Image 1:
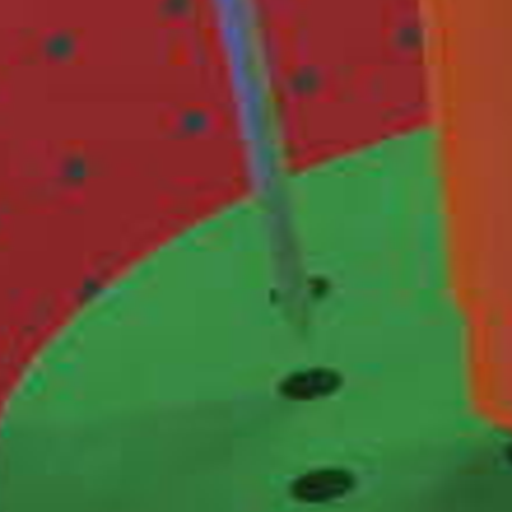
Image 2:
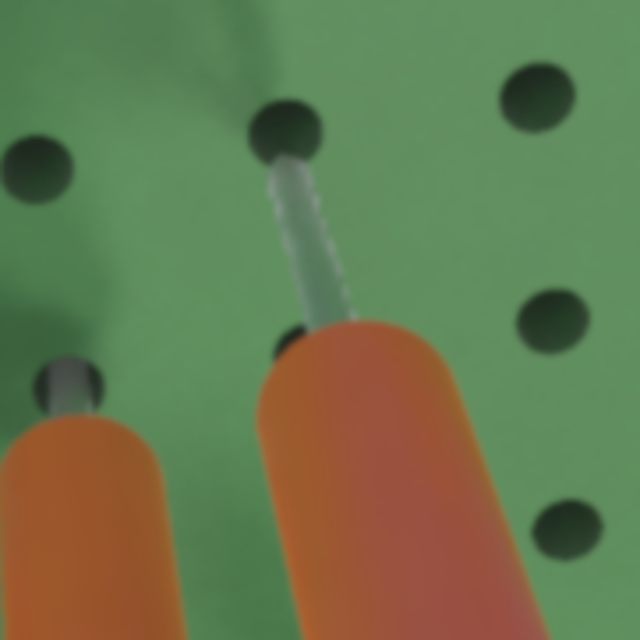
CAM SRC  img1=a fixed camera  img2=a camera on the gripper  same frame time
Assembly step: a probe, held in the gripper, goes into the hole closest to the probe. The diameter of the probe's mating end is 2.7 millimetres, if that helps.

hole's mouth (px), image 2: [285, 134]
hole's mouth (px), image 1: [311, 384]
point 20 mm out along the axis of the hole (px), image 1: [283, 150]
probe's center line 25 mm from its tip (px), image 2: [326, 306]
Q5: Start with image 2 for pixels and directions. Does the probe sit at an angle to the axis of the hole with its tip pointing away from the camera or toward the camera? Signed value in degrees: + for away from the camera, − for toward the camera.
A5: +4
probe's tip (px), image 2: [282, 156]
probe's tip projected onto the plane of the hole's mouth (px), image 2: [276, 134]
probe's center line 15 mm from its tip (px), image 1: [269, 173]
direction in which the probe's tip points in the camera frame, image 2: [0.00, -0.41, 0.91]
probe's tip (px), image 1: [305, 346]
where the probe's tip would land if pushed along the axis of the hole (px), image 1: [310, 387]
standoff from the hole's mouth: 4 mm
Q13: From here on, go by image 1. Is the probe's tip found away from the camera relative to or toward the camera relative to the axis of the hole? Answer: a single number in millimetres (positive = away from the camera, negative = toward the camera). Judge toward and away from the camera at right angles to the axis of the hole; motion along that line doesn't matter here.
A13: -1
